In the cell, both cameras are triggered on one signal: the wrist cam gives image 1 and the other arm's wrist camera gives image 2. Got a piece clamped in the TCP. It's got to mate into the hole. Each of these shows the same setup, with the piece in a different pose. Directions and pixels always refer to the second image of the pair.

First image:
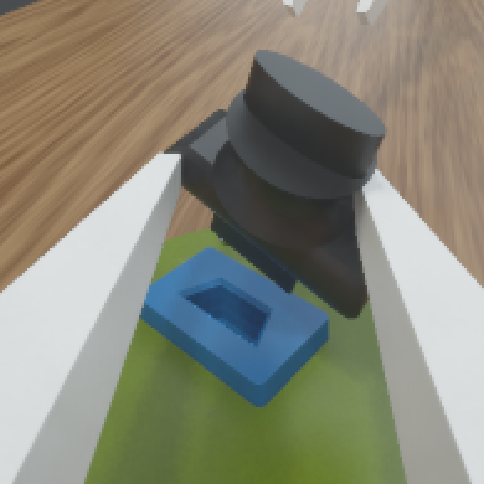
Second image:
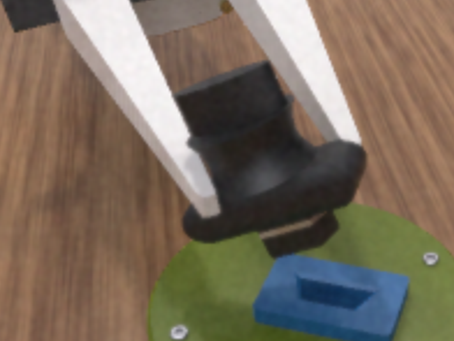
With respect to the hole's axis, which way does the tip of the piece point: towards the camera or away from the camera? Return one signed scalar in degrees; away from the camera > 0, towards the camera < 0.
-15

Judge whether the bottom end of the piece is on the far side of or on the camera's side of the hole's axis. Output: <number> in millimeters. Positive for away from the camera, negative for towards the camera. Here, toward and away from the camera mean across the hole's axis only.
+0.7

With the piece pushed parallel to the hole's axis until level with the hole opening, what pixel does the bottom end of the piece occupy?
(303, 291)

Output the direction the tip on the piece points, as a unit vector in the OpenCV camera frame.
[0.36, 0.81, 0.47]

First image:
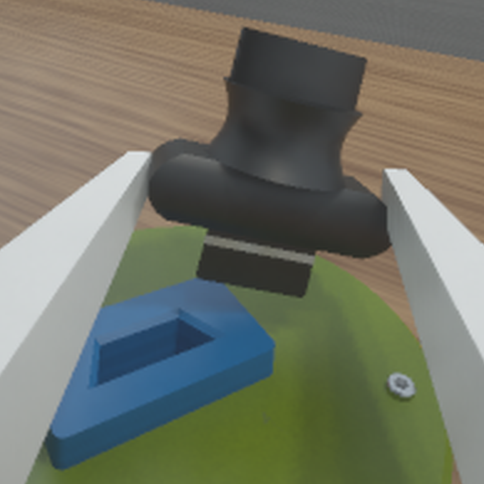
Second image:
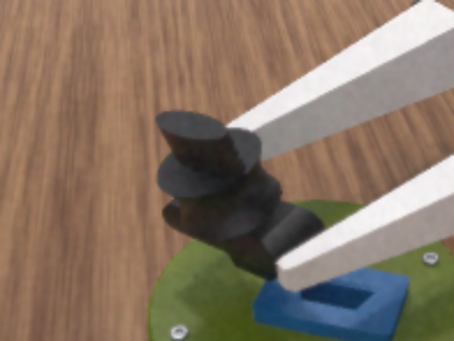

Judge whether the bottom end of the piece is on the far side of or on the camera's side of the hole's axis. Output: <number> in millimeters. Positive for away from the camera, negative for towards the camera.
+6.7

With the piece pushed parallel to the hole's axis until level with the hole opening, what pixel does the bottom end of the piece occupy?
(263, 279)

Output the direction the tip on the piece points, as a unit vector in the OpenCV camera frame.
[0.27, 0.69, 0.67]

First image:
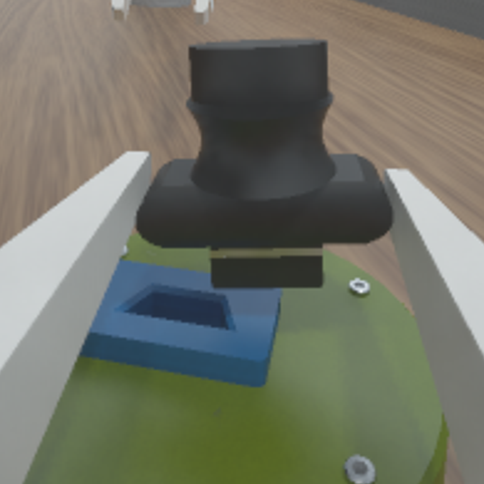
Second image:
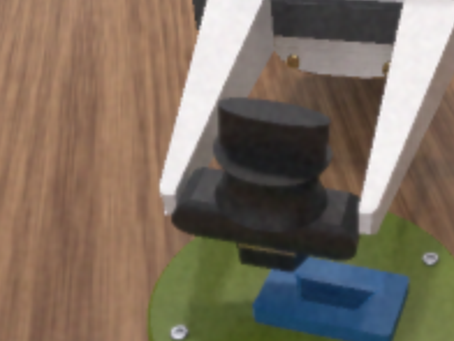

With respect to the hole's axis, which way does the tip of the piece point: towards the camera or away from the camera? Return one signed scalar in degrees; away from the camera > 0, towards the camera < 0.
+3

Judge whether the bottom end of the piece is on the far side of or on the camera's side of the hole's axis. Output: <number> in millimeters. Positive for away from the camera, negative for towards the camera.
+5.5

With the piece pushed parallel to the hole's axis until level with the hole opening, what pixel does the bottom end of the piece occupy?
(272, 281)

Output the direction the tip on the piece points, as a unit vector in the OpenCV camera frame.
[-0.11, 0.70, 0.71]

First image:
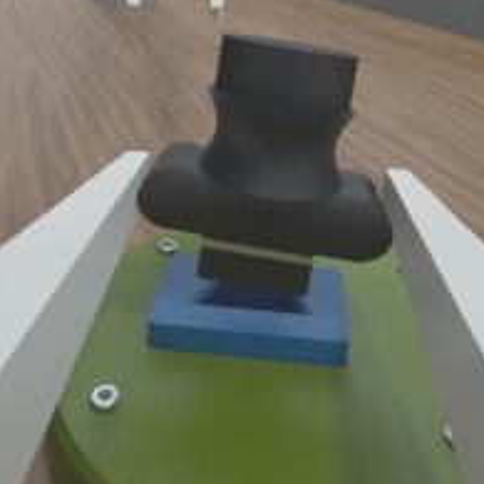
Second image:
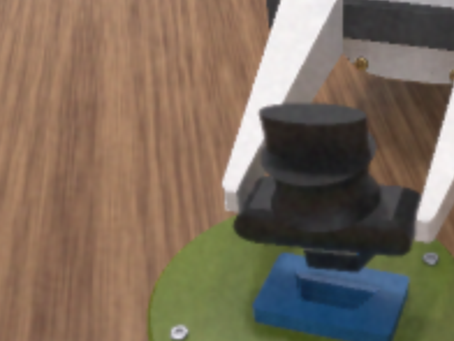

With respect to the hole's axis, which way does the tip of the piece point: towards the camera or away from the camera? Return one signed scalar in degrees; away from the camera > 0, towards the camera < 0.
+1

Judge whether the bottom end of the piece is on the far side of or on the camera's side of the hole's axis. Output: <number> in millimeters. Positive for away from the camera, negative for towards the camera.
+4.7

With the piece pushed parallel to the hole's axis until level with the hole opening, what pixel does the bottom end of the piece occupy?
(337, 279)

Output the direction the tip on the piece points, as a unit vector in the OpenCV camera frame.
[0.09, 0.71, 0.70]

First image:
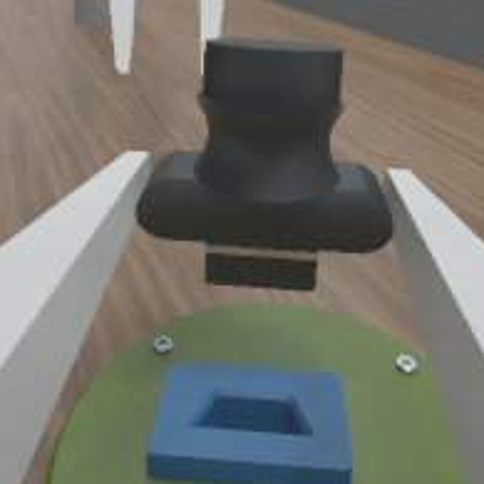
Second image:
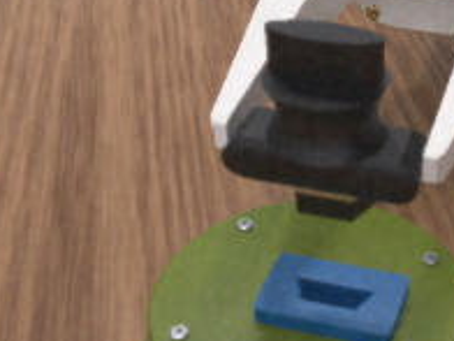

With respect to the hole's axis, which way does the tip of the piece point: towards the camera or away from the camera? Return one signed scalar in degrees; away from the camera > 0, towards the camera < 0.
0

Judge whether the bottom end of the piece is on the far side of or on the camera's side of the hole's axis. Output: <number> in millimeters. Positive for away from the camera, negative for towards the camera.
-0.1

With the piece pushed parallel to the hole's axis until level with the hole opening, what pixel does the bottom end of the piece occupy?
(332, 292)

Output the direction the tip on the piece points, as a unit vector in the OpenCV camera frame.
[-0.01, 0.72, 0.69]
